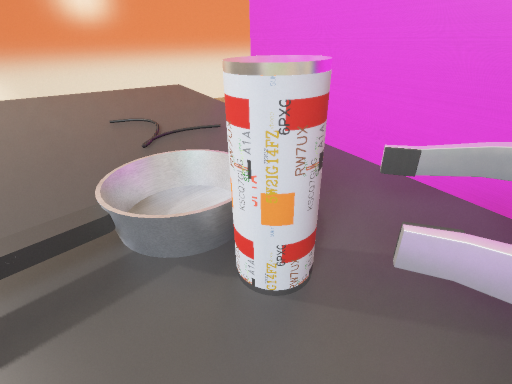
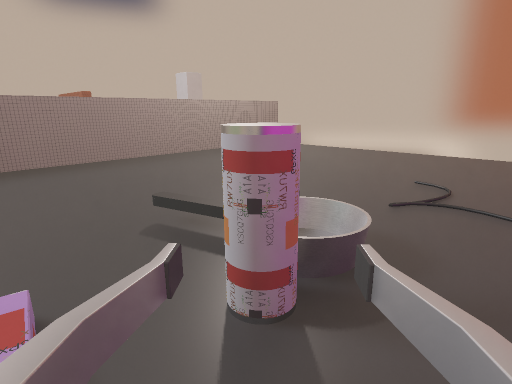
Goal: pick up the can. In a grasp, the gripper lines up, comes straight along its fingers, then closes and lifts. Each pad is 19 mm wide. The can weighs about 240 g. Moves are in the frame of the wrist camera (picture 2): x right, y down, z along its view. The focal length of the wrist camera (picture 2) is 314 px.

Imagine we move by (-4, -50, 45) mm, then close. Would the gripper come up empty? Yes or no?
No
